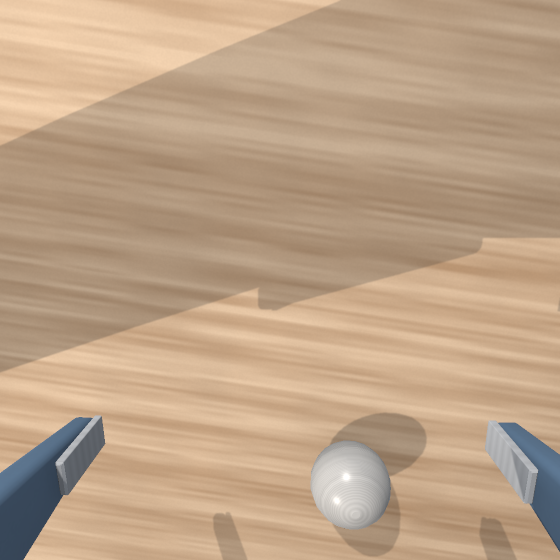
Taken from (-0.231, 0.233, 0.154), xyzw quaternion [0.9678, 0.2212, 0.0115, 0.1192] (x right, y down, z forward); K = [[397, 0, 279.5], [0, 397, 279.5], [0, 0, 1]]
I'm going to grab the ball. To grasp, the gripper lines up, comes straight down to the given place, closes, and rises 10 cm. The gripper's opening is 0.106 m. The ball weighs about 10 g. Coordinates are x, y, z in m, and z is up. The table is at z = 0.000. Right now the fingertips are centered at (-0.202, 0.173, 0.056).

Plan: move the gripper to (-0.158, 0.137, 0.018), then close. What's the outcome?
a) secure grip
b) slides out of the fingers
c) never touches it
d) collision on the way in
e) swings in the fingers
a

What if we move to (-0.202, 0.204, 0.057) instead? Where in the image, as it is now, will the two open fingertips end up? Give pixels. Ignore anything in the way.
(141, 336) and (555, 339)

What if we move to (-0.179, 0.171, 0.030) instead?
(198, 413) and (505, 417)
